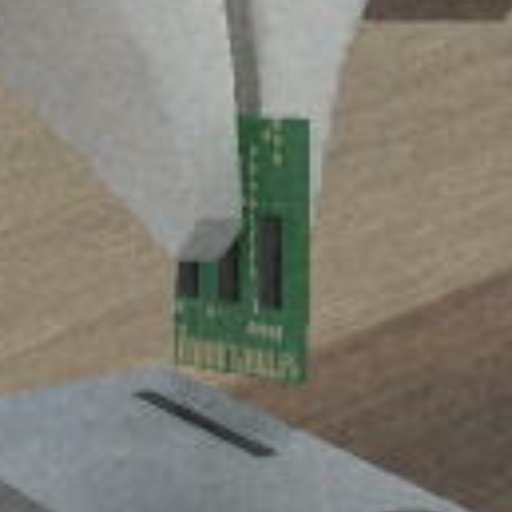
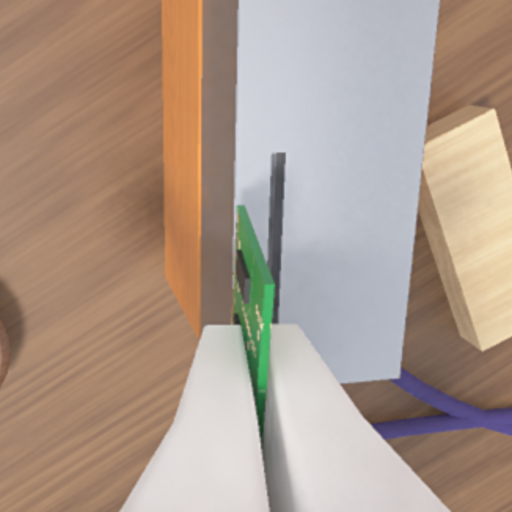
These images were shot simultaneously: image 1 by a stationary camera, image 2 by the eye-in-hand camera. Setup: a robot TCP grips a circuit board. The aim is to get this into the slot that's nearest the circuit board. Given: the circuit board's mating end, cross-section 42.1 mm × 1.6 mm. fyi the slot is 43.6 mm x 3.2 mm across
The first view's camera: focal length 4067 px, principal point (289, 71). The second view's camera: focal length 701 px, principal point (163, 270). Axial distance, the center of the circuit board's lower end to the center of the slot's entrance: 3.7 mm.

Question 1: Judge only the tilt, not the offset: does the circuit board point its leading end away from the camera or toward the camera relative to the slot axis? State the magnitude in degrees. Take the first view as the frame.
9.5 degrees toward

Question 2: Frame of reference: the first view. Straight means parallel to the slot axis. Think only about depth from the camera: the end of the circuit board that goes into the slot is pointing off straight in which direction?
Toward the camera

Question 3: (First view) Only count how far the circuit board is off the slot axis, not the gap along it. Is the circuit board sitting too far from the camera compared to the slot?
Yes

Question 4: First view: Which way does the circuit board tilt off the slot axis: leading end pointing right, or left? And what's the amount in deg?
4.9 degrees left

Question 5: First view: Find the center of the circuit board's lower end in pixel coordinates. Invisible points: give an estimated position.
(239, 373)

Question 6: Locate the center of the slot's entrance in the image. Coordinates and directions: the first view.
(202, 422)

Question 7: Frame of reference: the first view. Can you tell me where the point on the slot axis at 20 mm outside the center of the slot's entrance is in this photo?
(191, 280)

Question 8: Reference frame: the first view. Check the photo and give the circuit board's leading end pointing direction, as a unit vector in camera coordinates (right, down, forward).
[-0.01, 1.00, 0.00]

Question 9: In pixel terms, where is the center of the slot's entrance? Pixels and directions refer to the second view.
(274, 252)

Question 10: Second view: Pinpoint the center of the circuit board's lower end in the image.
(236, 297)

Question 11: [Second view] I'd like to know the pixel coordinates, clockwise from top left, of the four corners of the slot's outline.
(271, 152), (285, 152), (277, 343), (264, 344)

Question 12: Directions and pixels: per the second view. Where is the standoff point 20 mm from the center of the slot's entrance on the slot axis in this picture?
(307, 283)

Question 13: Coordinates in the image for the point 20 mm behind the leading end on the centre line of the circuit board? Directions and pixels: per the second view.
(248, 346)

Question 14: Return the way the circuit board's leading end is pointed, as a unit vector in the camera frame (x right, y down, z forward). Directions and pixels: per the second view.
[-0.03, -0.43, 0.90]

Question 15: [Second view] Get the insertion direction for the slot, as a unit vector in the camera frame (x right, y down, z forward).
[-0.17, -0.32, 0.93]

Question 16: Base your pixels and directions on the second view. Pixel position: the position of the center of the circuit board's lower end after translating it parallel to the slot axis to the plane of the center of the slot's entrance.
(231, 291)

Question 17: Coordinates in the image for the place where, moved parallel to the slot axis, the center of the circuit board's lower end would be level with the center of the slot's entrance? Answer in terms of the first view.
(241, 399)
